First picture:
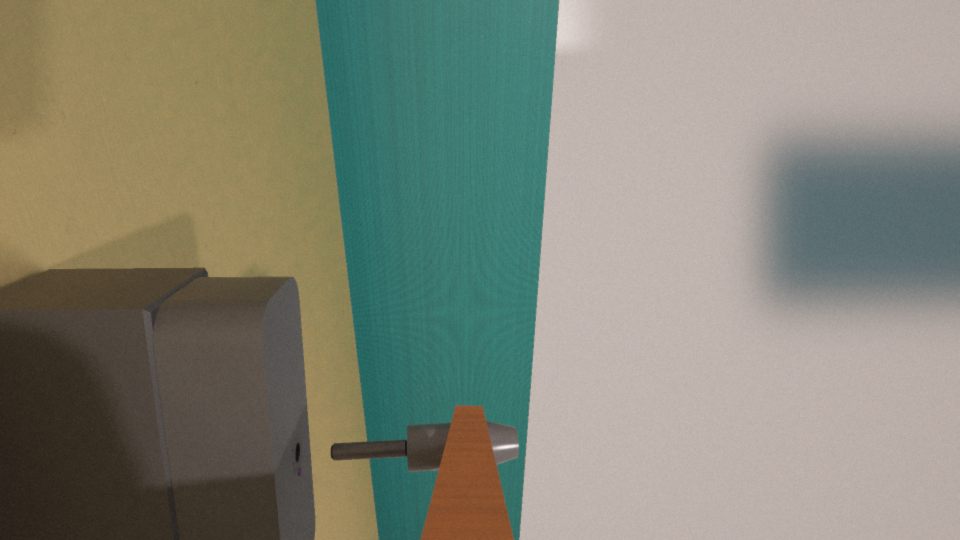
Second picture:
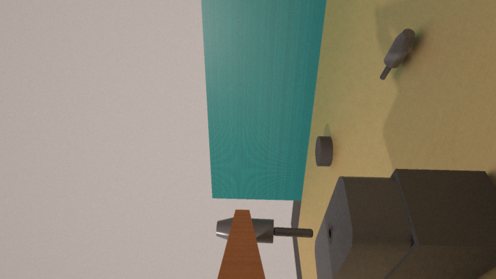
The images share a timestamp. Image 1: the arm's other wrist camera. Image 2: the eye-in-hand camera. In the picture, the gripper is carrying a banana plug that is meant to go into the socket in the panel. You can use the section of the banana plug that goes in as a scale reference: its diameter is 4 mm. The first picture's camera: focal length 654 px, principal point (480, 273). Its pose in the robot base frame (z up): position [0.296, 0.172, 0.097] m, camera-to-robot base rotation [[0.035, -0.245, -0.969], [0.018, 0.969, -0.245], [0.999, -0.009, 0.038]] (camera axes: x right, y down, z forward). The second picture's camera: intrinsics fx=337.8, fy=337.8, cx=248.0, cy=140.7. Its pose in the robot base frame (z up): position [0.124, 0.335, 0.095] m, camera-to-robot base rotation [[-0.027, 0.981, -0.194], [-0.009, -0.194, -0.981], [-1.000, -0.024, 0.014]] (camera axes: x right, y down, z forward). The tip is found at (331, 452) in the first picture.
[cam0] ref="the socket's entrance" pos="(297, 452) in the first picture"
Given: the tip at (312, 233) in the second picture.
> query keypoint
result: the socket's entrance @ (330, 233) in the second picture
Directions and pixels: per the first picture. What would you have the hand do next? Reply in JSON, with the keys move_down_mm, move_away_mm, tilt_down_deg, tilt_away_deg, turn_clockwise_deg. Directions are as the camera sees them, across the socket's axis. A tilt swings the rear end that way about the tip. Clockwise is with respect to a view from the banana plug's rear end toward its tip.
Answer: {"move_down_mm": -0.1, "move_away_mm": 0.3, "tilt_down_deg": 2, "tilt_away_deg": -1, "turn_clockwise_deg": 0}
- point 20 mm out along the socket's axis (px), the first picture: (382, 450)
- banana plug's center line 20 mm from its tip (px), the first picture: (416, 447)
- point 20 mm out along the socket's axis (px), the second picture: (286, 232)
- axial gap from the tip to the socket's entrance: 8 mm
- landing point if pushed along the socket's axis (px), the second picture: (330, 233)
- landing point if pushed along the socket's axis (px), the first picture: (297, 452)
